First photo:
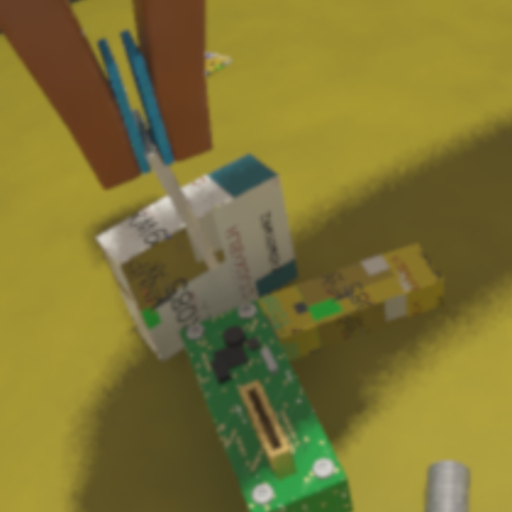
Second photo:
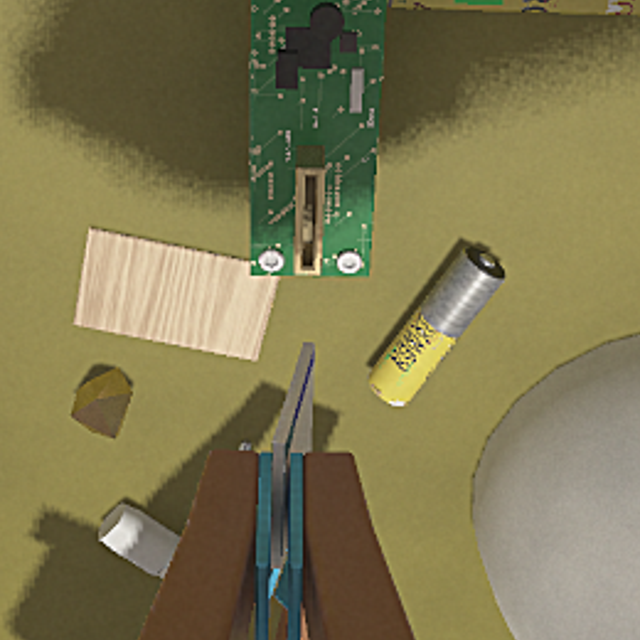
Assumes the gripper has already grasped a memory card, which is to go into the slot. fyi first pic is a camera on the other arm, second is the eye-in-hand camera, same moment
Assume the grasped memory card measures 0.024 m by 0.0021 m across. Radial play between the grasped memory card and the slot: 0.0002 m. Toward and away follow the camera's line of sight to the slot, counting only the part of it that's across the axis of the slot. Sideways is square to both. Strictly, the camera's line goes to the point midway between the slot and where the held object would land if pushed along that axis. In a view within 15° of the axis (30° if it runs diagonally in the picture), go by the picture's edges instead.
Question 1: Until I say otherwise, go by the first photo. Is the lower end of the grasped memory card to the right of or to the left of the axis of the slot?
Left

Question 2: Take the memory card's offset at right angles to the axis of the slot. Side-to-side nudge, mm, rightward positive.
1 mm

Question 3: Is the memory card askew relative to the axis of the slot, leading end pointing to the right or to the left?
Right

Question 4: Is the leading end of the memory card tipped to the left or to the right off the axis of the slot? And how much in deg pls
Right, 9 degrees

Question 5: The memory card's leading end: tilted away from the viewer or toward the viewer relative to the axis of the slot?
Toward

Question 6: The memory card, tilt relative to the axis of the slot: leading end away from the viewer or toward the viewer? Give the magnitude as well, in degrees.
Toward, 4 degrees
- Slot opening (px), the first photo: (263, 417)
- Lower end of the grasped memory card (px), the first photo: (202, 241)
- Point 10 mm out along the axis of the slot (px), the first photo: (257, 397)
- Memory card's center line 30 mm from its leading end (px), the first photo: (145, 138)
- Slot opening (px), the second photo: (309, 223)
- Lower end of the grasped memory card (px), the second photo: (307, 400)
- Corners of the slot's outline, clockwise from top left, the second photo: (305, 177), (316, 177), (313, 268), (302, 268)
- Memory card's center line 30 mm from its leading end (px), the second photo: (279, 500)
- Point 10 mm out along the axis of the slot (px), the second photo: (309, 244)
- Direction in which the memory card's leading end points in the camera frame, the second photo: [0.16, -0.42, 0.90]
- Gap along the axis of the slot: 71 mm
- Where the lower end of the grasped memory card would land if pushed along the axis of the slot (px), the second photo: (305, 219)
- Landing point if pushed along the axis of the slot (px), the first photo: (259, 415)
